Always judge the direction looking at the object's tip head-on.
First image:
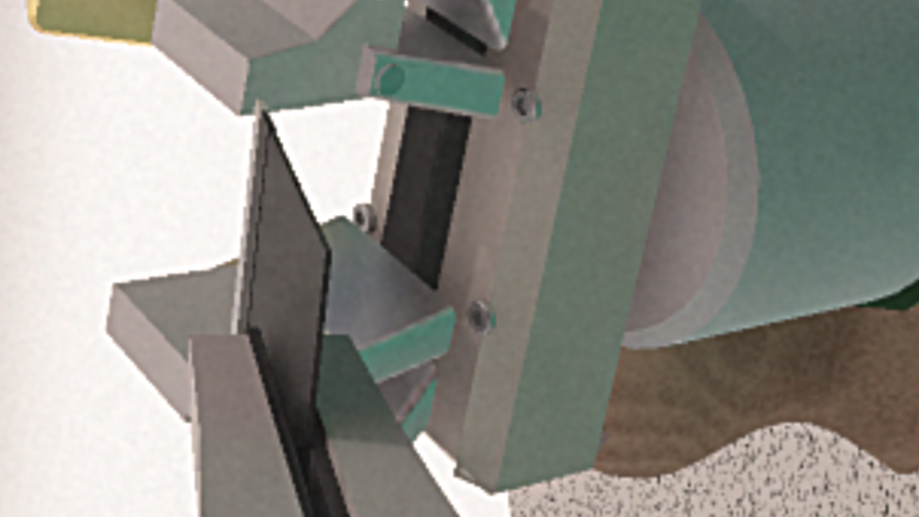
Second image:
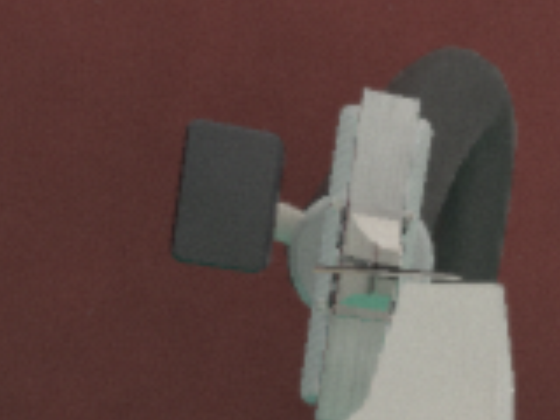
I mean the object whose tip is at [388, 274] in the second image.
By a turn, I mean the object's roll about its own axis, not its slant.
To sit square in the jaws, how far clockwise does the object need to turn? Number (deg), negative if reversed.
6.1
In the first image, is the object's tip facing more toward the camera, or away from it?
away
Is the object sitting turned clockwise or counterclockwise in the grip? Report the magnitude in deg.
counterclockwise, 6.1°
